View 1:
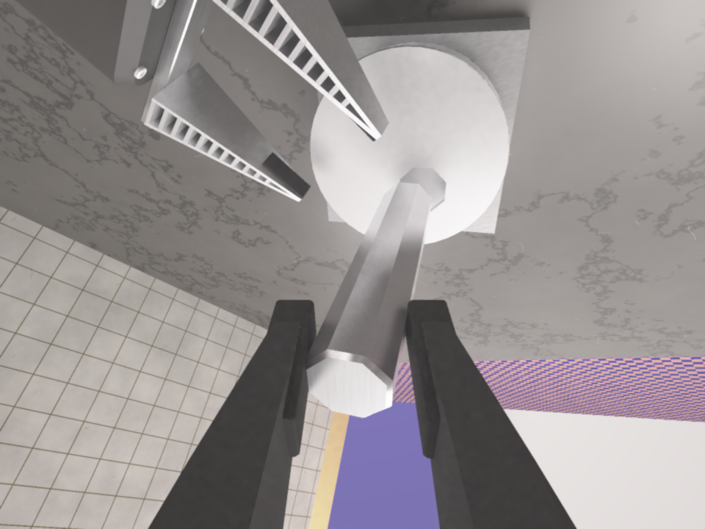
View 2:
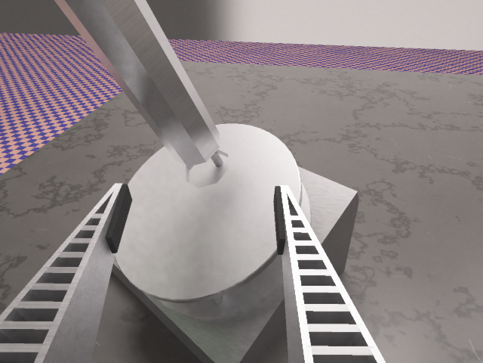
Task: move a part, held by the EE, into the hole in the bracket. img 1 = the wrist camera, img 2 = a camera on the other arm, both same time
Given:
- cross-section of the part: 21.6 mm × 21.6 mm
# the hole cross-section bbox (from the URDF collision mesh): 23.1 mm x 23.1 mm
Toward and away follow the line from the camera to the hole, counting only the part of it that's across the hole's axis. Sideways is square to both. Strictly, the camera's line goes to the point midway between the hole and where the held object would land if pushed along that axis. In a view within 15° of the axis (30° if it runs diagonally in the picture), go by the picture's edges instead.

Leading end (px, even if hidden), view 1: x=407, y=204
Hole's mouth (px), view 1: x=421, y=190
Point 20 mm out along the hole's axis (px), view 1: x=417, y=207
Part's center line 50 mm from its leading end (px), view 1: x=388, y=260
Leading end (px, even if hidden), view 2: x=198, y=148
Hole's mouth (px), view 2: x=207, y=167
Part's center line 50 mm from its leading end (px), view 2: x=139, y=57
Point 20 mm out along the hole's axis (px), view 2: x=189, y=141
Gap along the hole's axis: 17.7 mm
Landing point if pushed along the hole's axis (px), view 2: x=213, y=170
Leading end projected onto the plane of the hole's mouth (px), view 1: x=412, y=190
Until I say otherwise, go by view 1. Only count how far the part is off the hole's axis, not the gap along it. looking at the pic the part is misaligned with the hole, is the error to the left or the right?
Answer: to the left
